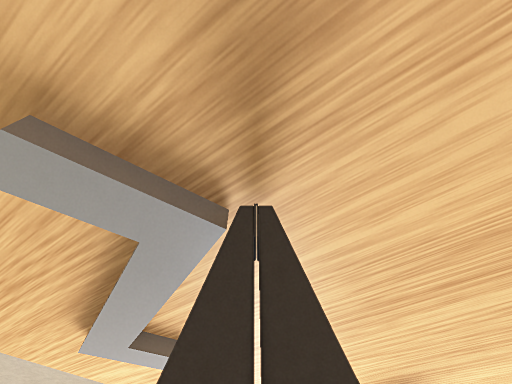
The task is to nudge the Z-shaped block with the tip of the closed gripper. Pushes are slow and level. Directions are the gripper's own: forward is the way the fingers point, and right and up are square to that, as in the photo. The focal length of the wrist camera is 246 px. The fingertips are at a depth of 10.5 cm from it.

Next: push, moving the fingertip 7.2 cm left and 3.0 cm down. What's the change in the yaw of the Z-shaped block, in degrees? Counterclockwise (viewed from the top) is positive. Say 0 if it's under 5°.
24

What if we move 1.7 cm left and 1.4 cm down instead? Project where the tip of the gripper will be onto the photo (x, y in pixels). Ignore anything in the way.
[220, 238]
